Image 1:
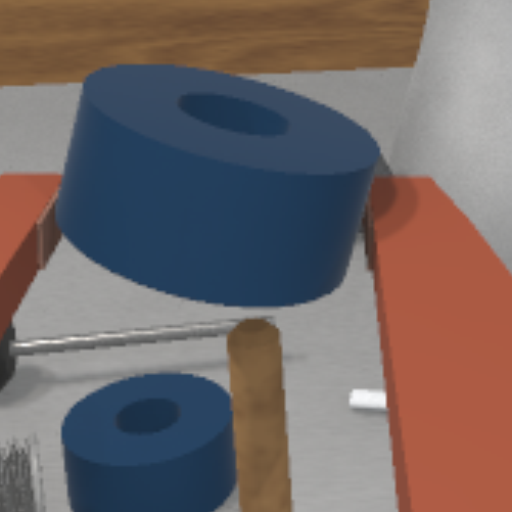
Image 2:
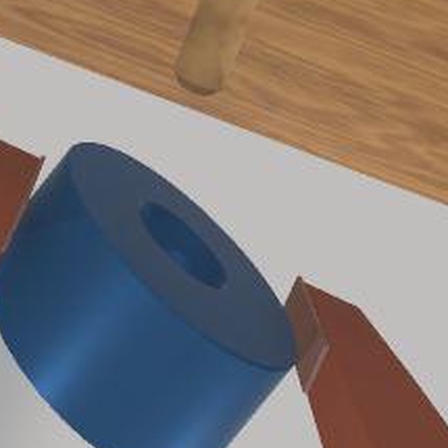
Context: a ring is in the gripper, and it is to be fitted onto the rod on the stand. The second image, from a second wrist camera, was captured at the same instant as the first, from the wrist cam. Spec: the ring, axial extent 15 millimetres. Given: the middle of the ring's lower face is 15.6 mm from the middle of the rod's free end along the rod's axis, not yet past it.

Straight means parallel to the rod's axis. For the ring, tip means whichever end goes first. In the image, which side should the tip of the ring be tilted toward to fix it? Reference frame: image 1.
Right
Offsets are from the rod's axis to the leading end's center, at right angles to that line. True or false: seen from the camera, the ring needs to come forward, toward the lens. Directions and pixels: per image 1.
False
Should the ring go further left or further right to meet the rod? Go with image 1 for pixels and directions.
right
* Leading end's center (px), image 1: [203, 236]
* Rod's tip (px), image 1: [252, 325]
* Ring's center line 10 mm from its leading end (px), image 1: [223, 156]
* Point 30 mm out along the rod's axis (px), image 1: [235, 97]
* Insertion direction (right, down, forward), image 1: [0.05, 0.98, 0.21]
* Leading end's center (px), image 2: [182, 243]
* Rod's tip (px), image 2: [194, 89]
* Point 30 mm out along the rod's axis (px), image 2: [109, 308]
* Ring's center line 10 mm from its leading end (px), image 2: [129, 309]
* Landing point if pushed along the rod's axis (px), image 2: [230, 119]
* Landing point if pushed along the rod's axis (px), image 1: [213, 358]
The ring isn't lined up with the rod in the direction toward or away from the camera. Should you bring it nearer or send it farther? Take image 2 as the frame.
Farther
